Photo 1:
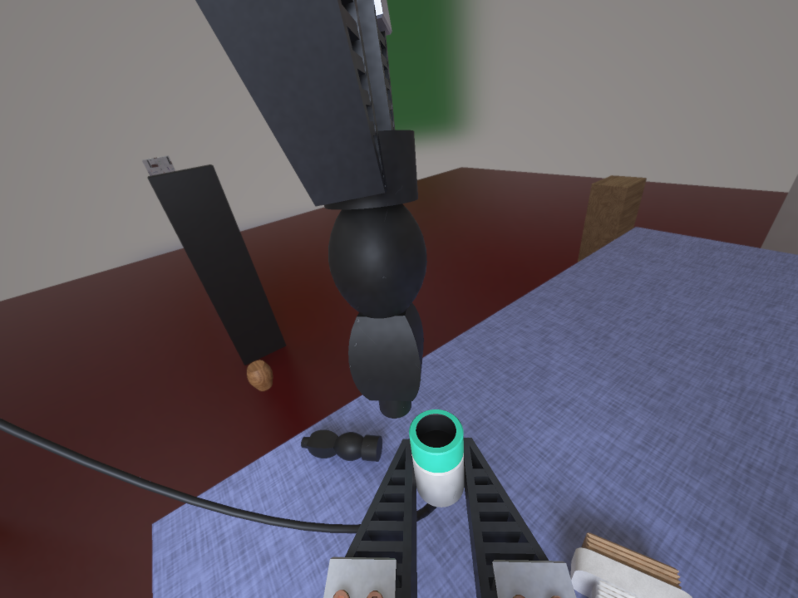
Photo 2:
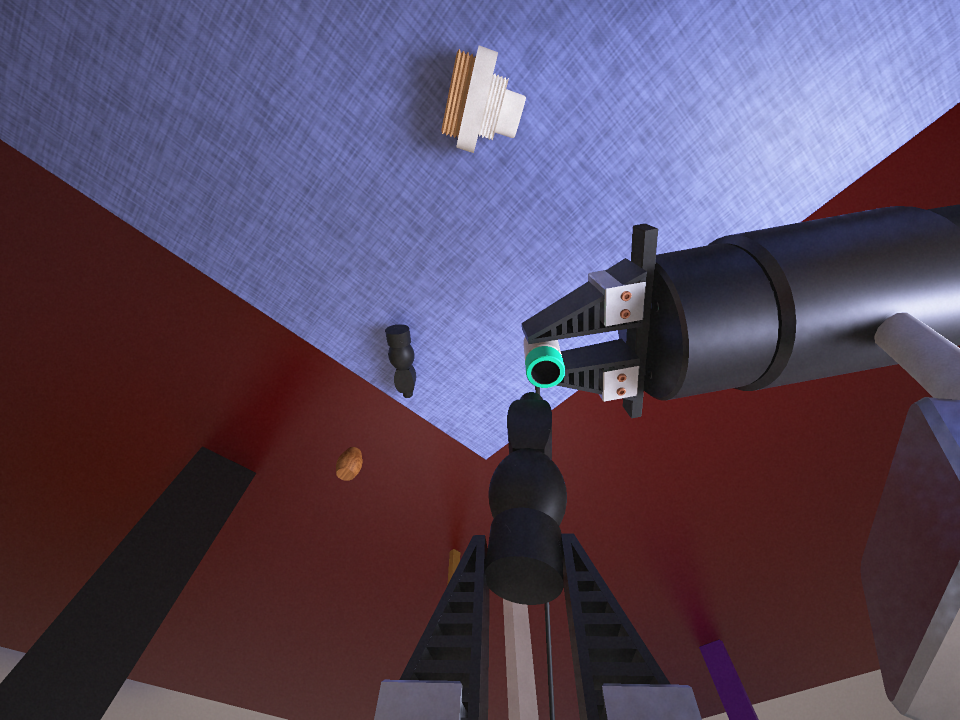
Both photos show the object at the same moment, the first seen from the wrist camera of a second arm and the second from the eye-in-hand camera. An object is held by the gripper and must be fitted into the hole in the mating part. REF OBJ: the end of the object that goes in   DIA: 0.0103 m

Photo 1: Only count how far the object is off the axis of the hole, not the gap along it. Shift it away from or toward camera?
Toward
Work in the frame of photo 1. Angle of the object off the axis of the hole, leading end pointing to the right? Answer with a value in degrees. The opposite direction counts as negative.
-1
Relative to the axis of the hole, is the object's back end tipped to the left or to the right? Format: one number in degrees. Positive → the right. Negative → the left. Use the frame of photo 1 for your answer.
1
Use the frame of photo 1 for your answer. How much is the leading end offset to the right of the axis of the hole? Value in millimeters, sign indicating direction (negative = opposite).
-11.5
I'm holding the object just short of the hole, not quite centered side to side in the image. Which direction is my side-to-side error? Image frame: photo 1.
Leftward.
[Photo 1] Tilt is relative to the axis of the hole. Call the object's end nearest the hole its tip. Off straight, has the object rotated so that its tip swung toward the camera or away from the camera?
Toward the camera
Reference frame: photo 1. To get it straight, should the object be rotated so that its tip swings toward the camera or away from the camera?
Away from the camera
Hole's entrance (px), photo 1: x=435, y=429
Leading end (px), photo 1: x=395, y=407
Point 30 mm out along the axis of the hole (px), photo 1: x=429, y=350
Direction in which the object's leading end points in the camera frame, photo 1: [0.09, 0.91, 0.40]
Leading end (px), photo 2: x=531, y=401
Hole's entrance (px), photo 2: x=545, y=372
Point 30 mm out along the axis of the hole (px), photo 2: x=553, y=419
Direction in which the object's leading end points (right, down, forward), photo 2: [0.14, -0.52, 0.84]
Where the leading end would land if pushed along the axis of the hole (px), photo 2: x=531, y=397
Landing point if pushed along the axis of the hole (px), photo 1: x=396, y=412
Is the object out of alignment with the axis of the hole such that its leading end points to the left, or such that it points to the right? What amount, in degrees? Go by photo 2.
5 degrees right
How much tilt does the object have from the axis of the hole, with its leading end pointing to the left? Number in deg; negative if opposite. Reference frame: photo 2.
-5
